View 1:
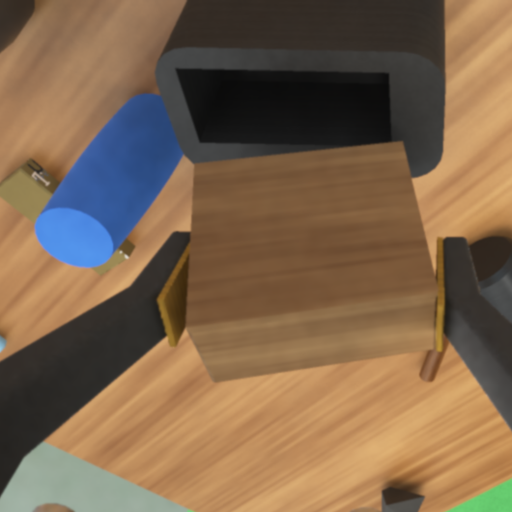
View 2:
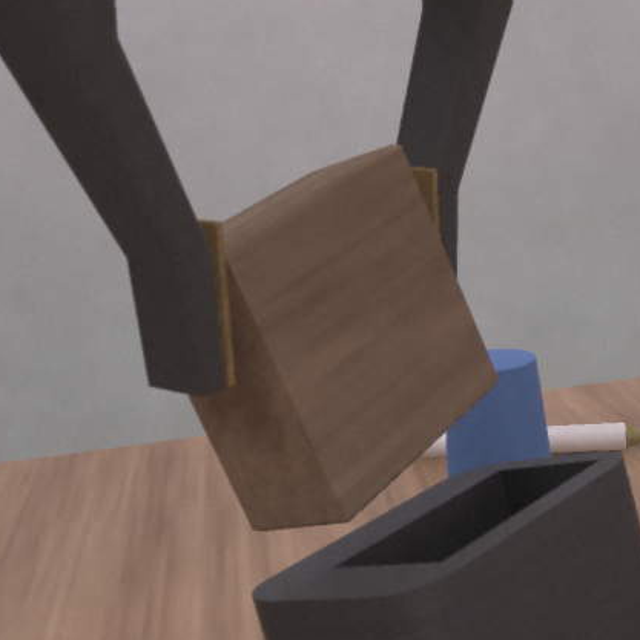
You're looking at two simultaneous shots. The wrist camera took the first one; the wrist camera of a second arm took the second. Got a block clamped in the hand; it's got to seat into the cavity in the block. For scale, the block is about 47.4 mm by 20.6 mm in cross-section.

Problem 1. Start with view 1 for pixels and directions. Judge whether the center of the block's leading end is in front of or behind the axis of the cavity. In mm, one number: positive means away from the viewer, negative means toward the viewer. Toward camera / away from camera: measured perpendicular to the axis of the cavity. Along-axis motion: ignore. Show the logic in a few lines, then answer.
View 1: leading end at (306, 181), cavity at (289, 109)
View 2: leading end at (384, 455), cavity at (473, 510)
Let g be the gap along the axis, d the offset away from view 1's camera, and s the offset to the right in view 1
s ≈ 7.3 mm
In view 1 it looks 15.5 mm out along the axis: 0.63 g + 0.78 d - 0.03 s = 15.5
In view 2 it looks 12.7 mm out along the axis: 0.97 g + 0.19 d - 0.13 s = 12.7
Solving: g = 12.0 mm, d = 10.4 mm
Answer: 10.4
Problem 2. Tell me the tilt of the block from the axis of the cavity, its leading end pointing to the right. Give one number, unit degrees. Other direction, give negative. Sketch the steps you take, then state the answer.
Leading end at (306, 181)
30 mm back along its center line: (315, 279)
If it were straight, that would be at (287, 279)
The difference has a component of 27.3 px to the right
At about 4.76 px/mm, that's 27.3 / 4.76 = 5.7 mm
Its rear end leans asin(5.7 / 30) = 11° that way, so its leading end points to the left
Answer: -11
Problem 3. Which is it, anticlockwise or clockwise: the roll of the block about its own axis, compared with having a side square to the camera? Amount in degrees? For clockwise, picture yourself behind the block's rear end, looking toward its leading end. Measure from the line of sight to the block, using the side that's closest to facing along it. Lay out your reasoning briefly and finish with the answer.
Across its leading end, its midline runs from (209, 192) to (399, 171)
Square to the camera, that would run from (208, 188) to (399, 174)
So it's rolled about 3° anticlockwise
Answer: 3 degrees anticlockwise
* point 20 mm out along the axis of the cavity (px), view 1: (276, 166)
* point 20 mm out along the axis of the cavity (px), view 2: (442, 394)
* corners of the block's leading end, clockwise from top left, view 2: (262, 531), (412, 401), (494, 386), (348, 522)
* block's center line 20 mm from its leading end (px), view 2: (336, 349)
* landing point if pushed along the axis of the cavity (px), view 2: (402, 523)
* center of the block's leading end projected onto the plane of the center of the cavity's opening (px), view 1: (312, 149)
